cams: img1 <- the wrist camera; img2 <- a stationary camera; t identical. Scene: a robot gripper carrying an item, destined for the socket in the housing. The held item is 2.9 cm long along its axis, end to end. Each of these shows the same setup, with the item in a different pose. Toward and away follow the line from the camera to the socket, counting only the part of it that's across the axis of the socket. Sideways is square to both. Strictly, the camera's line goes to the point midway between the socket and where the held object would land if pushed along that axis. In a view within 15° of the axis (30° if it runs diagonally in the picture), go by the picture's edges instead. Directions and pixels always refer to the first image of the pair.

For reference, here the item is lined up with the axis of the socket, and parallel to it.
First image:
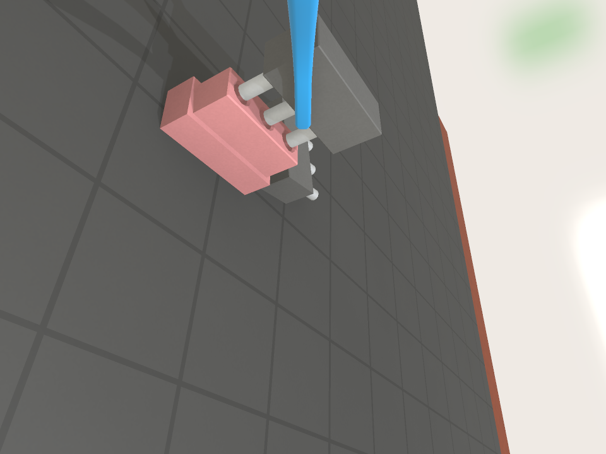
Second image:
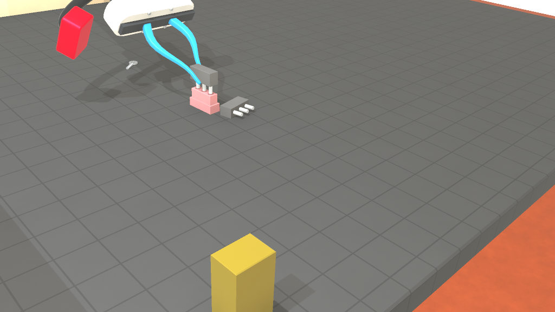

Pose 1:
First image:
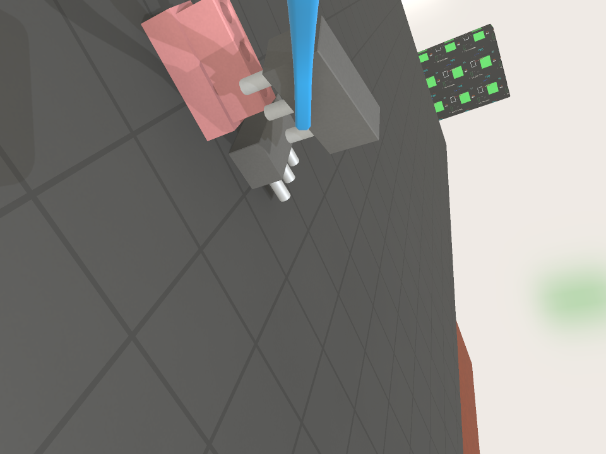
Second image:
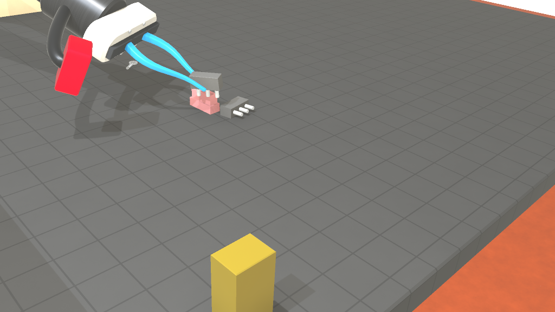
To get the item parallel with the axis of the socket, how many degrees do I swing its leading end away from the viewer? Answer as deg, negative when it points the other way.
-8
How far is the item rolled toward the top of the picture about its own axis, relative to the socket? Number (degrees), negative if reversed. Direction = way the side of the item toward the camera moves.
-27
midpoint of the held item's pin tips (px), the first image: (268, 113)
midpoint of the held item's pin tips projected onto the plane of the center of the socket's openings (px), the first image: (264, 114)
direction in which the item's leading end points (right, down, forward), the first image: [-0.85, 0.17, 0.50]
